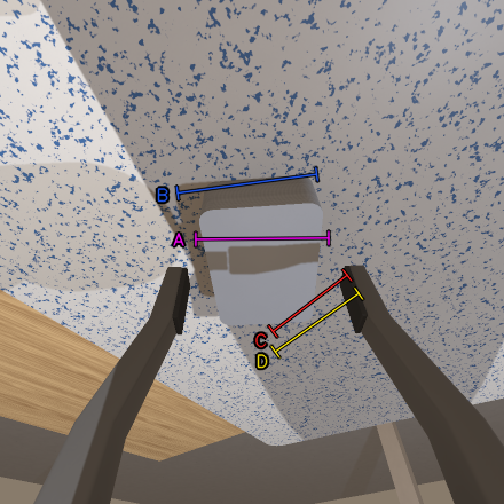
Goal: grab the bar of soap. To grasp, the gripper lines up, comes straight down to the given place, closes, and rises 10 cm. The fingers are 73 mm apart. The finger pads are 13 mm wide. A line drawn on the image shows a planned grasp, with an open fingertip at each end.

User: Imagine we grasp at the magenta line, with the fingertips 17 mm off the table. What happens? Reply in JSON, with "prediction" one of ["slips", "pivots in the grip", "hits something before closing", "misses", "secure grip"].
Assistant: {"prediction": "secure grip"}
